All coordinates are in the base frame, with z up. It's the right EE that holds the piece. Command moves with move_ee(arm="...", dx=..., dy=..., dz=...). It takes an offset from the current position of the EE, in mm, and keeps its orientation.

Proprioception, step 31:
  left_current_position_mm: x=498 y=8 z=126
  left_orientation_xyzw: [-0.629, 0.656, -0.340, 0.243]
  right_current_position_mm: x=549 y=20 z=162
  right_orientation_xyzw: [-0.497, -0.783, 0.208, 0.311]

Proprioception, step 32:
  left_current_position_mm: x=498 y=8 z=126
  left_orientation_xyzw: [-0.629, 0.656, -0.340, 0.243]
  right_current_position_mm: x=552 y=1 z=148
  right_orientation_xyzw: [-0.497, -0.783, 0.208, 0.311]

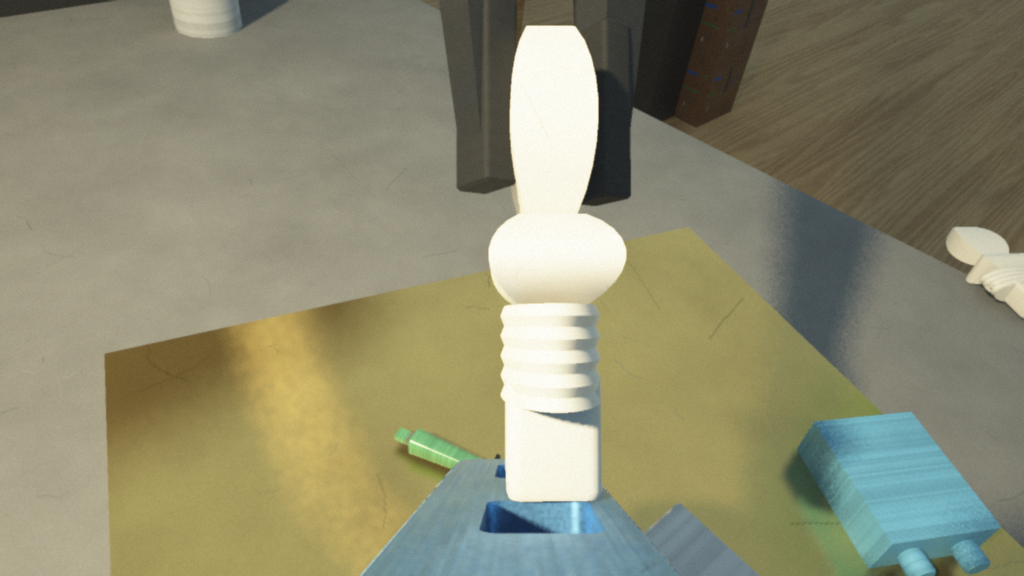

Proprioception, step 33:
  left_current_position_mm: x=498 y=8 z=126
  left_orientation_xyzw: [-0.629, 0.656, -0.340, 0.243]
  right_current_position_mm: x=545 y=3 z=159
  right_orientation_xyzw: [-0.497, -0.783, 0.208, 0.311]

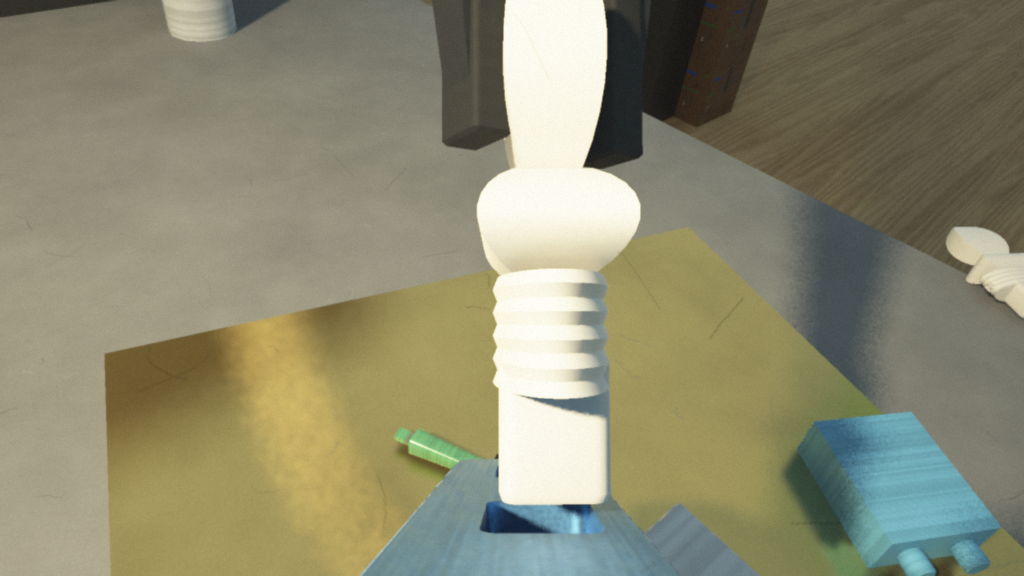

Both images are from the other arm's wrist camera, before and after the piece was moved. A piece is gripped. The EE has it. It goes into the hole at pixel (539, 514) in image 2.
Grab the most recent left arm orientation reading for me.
[-0.629, 0.656, -0.340, 0.243]

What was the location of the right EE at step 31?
x=549 y=20 z=162

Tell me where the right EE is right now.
x=545 y=3 z=159
